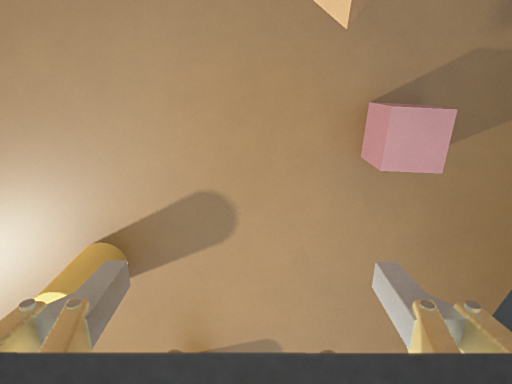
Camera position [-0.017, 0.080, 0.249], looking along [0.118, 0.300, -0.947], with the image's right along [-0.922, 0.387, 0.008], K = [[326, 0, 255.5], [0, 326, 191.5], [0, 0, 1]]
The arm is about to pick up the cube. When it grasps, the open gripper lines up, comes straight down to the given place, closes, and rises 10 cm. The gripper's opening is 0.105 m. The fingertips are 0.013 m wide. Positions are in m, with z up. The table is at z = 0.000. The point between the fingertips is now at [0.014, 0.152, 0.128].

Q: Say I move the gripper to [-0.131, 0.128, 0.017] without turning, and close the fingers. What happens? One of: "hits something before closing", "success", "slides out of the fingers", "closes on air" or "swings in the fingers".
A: closes on air
